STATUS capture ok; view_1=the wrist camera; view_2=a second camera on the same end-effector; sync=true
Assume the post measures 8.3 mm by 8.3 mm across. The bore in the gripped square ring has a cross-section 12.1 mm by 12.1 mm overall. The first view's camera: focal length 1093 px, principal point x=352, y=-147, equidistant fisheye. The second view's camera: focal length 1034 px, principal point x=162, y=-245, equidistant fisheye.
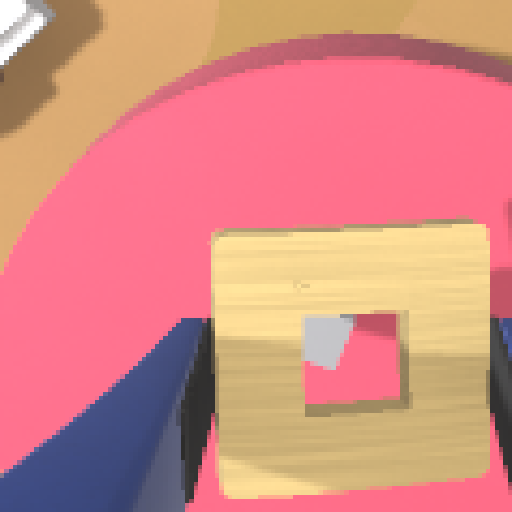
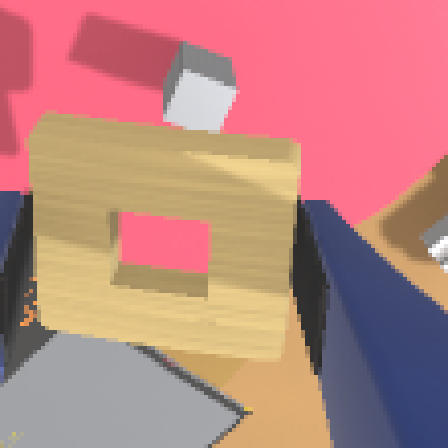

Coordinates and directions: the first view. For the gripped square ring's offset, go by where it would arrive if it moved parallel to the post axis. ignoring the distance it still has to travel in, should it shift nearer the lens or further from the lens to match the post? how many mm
further from the lens, 9.1 mm
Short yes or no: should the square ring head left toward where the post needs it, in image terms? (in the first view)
Yes
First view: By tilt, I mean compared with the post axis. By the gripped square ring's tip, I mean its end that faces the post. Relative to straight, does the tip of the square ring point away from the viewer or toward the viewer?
away
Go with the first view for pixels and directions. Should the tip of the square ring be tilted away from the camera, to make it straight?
No
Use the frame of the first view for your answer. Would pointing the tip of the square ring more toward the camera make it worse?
No
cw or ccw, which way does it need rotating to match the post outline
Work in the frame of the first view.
cw
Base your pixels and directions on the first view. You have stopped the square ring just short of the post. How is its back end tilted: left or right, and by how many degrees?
Right, 11°
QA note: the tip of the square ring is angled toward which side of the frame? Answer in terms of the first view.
Left
